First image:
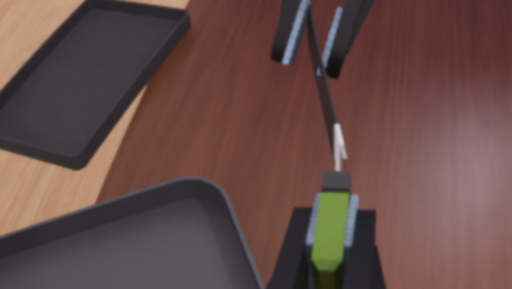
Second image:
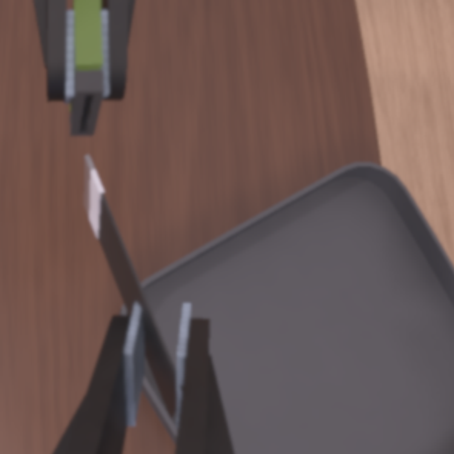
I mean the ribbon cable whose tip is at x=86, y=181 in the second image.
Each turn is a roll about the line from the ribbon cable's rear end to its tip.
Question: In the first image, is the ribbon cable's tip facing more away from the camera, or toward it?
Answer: toward
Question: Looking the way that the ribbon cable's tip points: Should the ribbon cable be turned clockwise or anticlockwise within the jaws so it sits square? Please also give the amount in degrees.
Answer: anticlockwise, 10.3°
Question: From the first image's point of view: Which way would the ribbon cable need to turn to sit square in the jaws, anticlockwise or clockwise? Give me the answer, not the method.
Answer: clockwise
